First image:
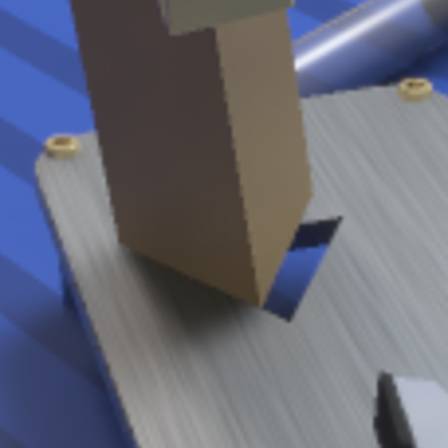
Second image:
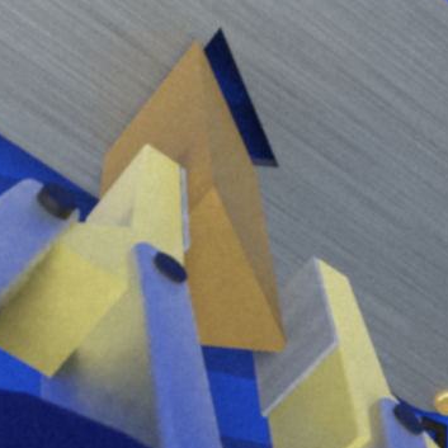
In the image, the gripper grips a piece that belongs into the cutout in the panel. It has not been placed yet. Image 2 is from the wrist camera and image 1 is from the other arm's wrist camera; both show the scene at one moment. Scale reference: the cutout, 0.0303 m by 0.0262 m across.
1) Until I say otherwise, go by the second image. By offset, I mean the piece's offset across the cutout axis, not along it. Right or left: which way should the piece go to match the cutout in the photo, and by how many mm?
Right, 4.4 mm
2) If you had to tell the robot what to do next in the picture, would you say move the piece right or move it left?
I'd say move it right.
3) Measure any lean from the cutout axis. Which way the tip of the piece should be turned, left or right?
It should be turned to the left.
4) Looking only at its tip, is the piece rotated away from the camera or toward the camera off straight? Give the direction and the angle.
Toward the camera, 5°
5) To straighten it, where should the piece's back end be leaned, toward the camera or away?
It should be leaned toward the camera.
